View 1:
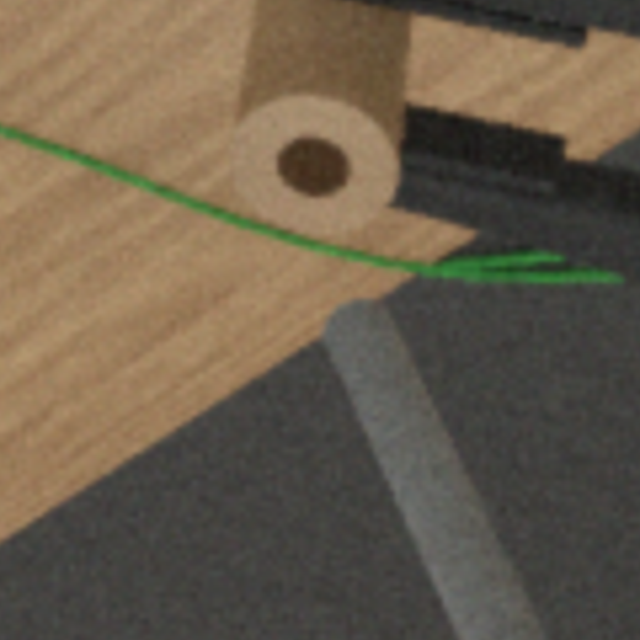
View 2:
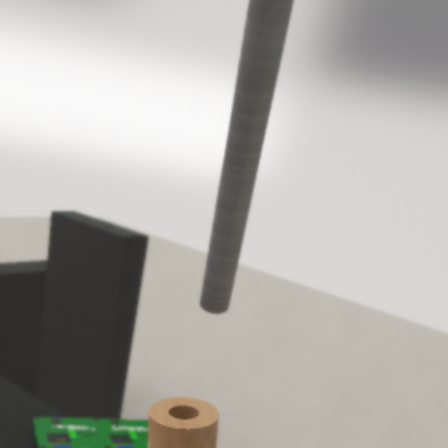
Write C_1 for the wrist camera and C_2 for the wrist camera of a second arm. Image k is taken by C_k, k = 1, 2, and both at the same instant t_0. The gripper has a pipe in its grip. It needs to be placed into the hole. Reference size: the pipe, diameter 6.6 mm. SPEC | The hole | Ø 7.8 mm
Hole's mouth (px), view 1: (313, 167)
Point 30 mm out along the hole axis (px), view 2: (189, 293)
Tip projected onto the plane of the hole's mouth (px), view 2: (205, 424)
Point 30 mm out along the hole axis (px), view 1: (287, 362)
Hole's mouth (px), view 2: (183, 412)

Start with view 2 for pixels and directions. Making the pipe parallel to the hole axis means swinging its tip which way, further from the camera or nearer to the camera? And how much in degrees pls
21° nearer

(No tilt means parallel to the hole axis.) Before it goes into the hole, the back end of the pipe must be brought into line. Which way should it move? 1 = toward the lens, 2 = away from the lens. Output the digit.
2
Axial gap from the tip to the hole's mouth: 0.0294 m
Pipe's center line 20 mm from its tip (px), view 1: (422, 466)

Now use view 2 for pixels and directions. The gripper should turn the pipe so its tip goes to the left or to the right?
So the tip goes to the right.

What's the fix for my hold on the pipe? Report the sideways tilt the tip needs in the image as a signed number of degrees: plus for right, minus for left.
5°
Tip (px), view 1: (356, 325)
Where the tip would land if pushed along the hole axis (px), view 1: (376, 135)
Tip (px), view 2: (214, 304)
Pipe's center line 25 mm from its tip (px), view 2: (235, 193)

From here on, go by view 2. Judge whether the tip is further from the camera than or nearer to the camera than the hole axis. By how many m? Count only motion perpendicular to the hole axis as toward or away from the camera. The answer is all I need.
0.0058 m nearer

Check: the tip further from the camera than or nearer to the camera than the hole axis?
Nearer
